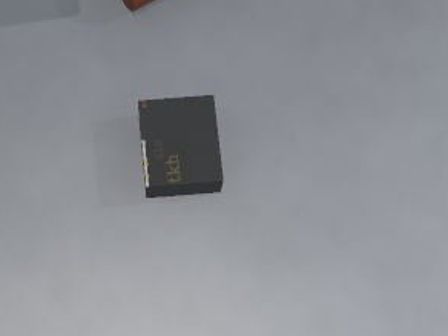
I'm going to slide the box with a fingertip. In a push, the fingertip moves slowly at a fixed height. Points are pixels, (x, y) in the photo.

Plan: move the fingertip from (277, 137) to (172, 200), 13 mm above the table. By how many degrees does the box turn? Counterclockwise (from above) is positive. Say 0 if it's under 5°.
-46
